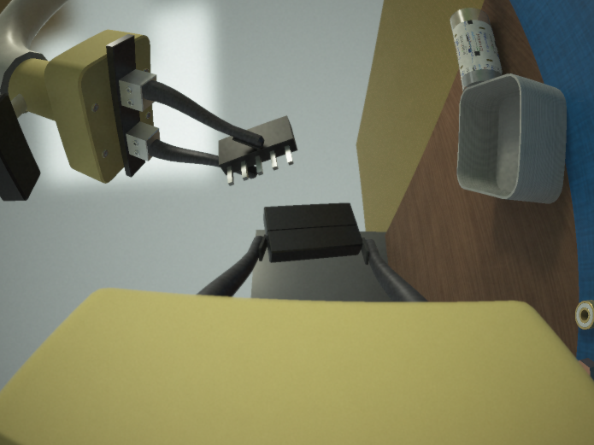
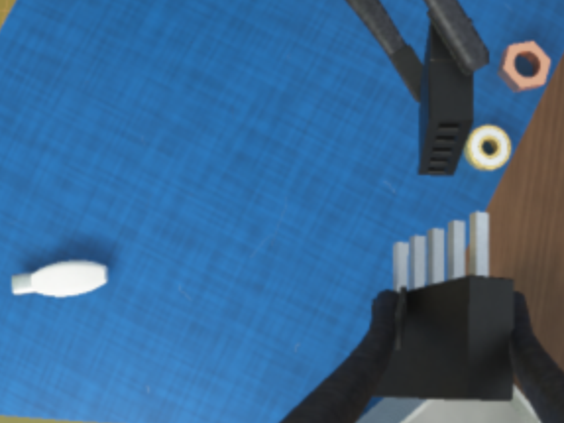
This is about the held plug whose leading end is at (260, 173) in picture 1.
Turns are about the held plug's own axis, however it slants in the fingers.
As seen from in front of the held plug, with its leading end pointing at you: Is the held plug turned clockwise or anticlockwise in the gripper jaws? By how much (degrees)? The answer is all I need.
anticlockwise, 29°
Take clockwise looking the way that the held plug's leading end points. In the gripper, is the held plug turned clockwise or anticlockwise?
clockwise
